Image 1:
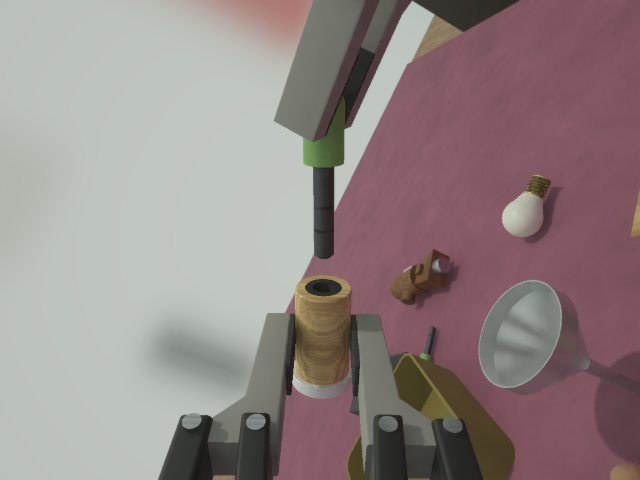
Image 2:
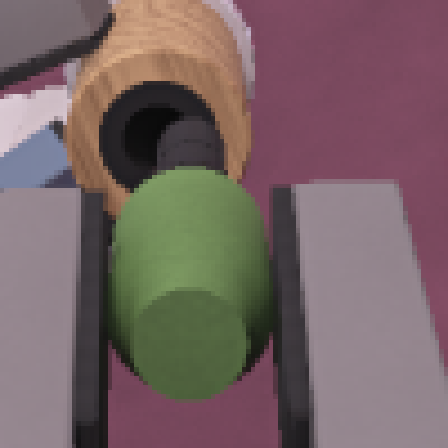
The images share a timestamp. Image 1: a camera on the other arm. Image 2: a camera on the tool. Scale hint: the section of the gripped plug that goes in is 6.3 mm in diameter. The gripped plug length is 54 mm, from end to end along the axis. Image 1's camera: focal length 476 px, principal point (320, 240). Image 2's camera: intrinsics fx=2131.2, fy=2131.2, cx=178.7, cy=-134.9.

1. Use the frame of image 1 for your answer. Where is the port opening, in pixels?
(323, 287)

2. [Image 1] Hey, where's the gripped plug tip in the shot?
(323, 256)

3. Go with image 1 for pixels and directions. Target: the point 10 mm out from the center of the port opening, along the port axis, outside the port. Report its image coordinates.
(323, 258)

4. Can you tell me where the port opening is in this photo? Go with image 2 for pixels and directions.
(158, 139)

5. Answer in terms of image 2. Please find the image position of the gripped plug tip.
(191, 150)

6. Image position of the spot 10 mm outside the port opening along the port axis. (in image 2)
(157, 166)

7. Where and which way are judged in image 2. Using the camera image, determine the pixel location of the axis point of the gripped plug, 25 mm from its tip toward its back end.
(190, 225)

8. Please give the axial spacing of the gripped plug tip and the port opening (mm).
9.3

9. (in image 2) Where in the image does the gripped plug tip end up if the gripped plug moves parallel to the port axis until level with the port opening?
(190, 126)

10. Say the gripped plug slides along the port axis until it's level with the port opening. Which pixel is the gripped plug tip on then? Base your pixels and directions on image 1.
(323, 282)

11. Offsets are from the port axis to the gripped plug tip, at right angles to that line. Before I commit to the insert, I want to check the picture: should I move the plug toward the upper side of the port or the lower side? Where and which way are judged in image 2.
Move it toward the lower side in the picture.

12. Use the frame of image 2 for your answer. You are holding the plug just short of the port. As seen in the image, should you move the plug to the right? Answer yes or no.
No

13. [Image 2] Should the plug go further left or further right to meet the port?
left

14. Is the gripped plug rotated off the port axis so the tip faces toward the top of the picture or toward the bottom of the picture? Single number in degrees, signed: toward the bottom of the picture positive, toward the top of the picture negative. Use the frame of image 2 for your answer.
1

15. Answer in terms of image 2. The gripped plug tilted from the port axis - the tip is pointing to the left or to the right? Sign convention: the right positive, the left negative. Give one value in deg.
1

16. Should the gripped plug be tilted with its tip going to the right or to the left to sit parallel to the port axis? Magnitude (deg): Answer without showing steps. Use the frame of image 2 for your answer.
1 degree left
